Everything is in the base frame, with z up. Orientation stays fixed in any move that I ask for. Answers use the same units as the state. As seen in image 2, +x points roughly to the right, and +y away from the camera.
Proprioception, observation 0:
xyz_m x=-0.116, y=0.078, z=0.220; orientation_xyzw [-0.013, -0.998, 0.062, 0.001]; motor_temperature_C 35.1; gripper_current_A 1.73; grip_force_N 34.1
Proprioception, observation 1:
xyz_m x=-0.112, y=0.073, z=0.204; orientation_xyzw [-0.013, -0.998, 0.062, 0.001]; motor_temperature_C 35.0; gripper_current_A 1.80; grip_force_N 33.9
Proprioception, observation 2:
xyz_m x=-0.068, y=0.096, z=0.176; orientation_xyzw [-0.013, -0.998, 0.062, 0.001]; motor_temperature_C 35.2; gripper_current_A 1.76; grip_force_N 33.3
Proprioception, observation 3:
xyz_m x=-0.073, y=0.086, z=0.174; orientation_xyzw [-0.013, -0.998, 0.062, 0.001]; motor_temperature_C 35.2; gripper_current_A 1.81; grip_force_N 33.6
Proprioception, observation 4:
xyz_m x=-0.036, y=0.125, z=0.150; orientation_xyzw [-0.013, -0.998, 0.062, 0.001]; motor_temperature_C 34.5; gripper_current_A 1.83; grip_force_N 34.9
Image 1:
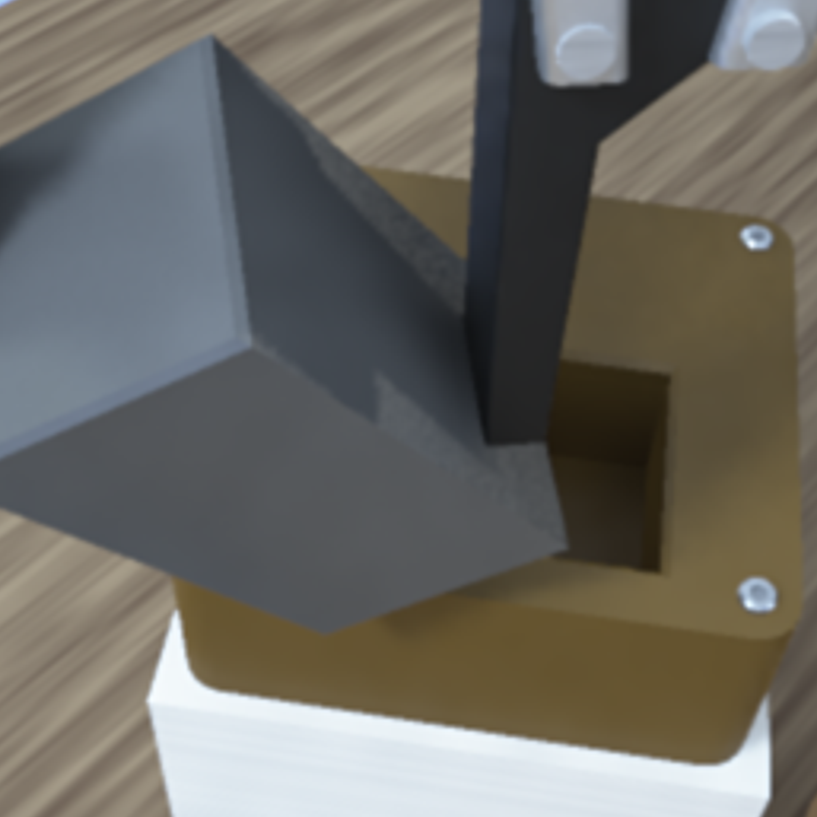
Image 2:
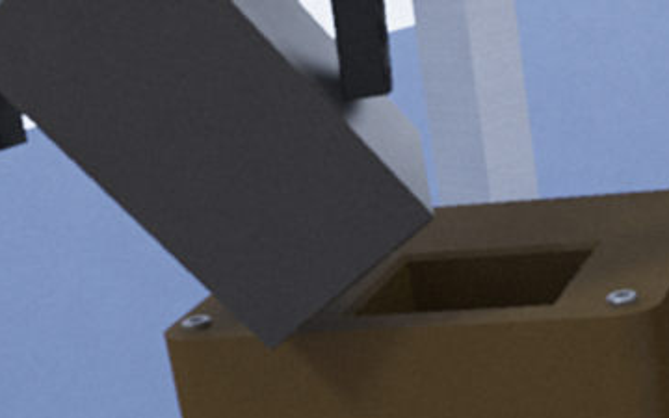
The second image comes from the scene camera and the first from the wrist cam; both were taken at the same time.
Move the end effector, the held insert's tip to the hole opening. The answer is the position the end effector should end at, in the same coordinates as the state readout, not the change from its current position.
x=-0.019, y=0.134, z=0.139
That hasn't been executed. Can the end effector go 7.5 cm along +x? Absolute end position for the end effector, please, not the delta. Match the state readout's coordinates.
x=0.039, y=0.125, z=0.150
